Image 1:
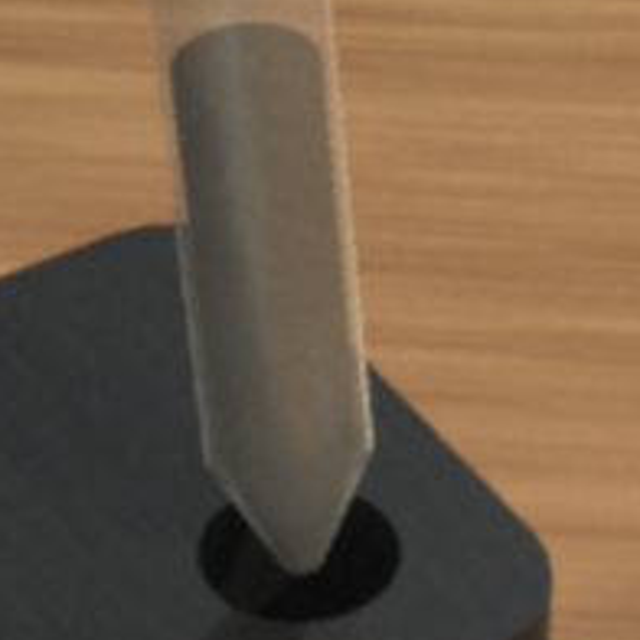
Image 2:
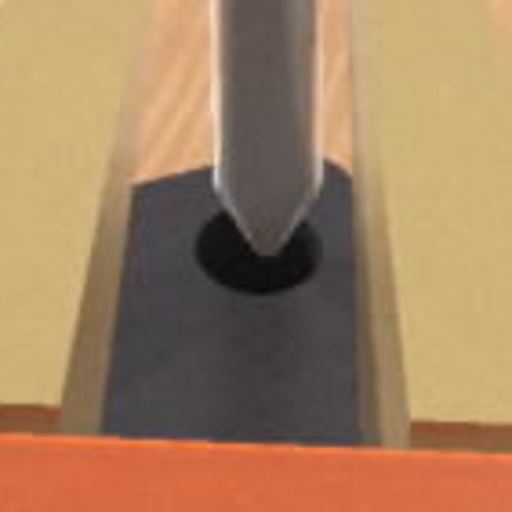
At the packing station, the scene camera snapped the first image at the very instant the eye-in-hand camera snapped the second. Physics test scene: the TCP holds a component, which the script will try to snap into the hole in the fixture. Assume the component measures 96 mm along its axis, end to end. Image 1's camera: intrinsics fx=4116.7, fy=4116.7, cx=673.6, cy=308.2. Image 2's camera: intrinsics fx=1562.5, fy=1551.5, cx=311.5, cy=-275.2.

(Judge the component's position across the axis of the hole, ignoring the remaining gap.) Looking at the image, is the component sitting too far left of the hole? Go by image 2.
No
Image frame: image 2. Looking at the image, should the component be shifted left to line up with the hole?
Yes
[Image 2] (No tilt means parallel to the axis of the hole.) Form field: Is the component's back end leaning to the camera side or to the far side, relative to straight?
The back end leans 4° to the camera side.
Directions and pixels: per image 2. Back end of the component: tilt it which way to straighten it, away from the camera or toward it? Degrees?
Away from the camera, 4°
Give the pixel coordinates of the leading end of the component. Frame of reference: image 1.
(301, 559)
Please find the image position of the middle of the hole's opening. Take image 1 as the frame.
(299, 552)
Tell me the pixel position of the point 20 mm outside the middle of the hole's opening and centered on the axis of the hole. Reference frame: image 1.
(298, 382)
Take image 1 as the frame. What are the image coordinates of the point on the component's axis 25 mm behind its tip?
(276, 337)
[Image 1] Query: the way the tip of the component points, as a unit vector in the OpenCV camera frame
[0.03, 0.79, 0.61]
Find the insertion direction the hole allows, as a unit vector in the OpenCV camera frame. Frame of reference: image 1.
[-0.05, 0.77, 0.64]
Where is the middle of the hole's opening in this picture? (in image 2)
(258, 248)
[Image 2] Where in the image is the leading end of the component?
(267, 246)
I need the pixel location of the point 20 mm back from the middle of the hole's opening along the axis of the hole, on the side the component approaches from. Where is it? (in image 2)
(266, 133)
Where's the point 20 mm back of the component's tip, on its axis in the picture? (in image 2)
(267, 138)
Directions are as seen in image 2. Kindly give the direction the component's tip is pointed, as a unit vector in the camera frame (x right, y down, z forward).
[-0.01, 0.89, 0.46]
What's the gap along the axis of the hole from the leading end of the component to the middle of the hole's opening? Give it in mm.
0.3 mm
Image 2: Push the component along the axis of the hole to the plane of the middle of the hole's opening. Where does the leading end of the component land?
(267, 248)
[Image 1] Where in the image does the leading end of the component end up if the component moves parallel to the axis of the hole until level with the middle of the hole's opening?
(301, 562)
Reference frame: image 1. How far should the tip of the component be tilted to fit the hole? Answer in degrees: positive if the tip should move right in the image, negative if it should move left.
-5°
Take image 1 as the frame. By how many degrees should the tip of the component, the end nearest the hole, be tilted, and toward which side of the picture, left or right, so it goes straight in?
5° to the left
